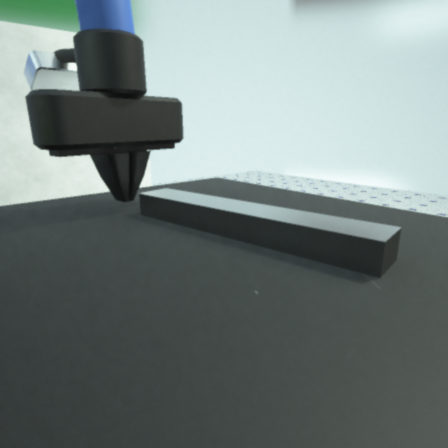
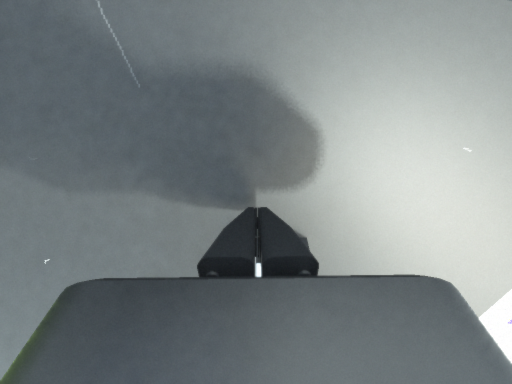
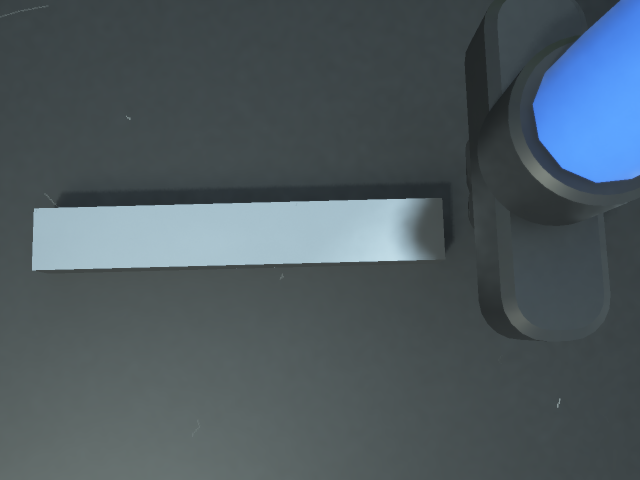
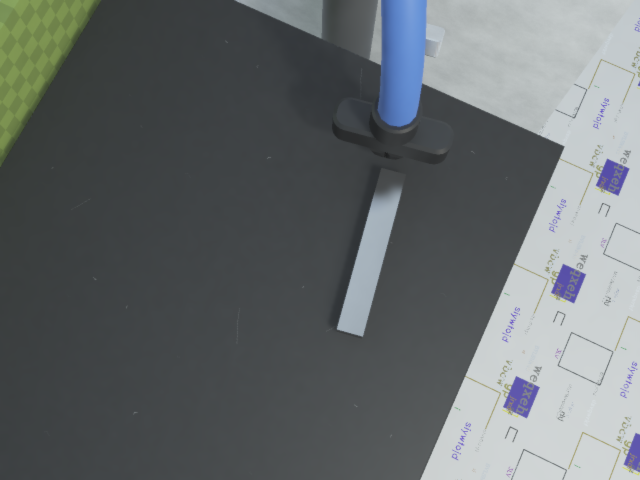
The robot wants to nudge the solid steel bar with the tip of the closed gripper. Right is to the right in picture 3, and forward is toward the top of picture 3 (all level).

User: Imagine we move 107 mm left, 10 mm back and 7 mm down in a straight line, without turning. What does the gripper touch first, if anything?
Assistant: The solid steel bar
